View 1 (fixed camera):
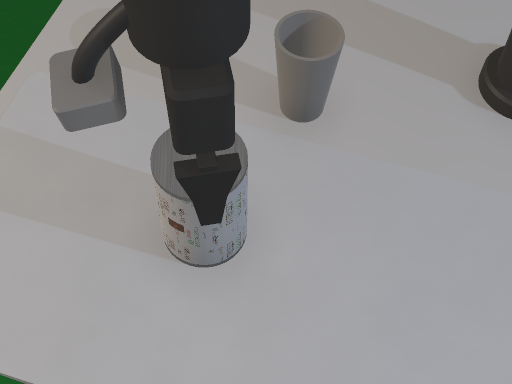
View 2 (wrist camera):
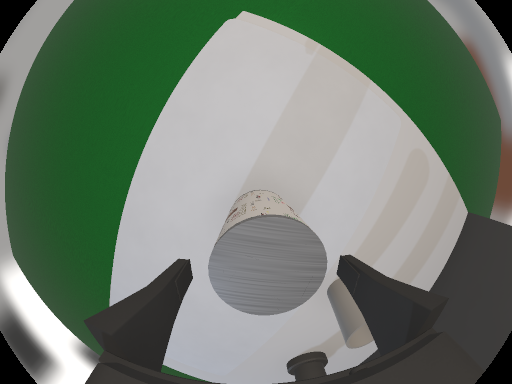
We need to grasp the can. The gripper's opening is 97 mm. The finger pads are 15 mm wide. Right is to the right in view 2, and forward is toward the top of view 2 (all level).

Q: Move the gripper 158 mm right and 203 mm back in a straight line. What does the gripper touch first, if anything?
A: The can
